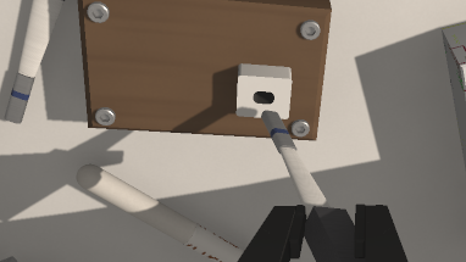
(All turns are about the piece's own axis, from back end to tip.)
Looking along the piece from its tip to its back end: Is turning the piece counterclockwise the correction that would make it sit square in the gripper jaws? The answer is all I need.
No
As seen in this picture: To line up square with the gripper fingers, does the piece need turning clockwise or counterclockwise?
Counterclockwise
